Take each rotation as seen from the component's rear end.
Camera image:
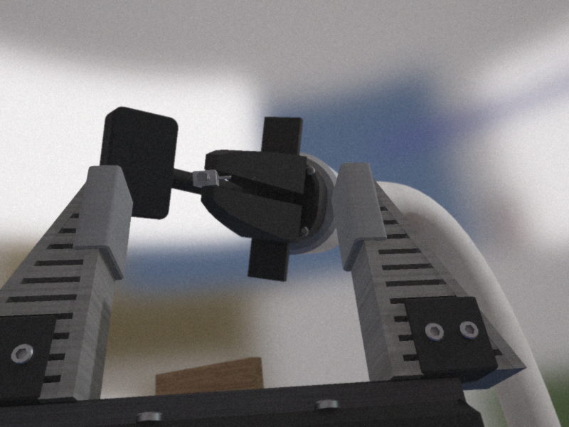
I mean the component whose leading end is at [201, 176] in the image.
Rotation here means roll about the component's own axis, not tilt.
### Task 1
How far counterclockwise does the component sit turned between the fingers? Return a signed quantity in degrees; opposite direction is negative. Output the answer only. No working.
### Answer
-11
